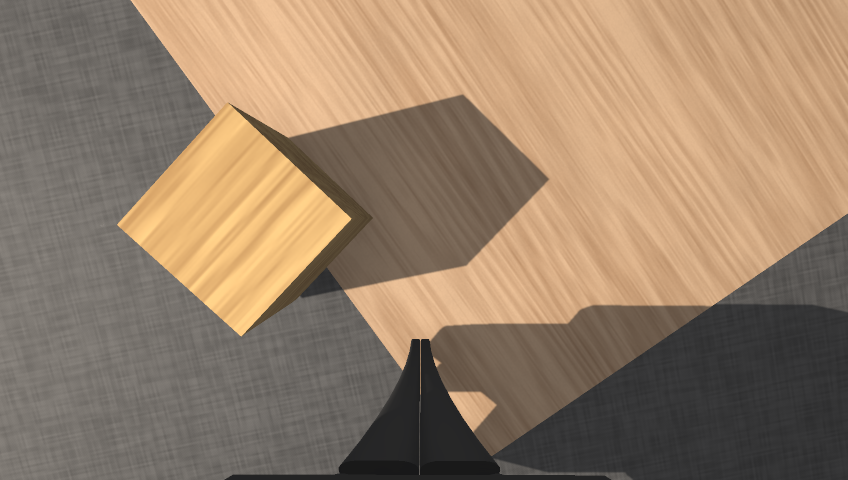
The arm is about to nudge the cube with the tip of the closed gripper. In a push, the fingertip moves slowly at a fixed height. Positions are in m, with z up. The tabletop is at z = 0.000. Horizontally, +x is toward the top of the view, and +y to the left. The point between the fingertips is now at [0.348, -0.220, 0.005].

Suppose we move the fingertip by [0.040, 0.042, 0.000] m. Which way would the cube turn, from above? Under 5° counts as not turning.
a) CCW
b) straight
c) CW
b
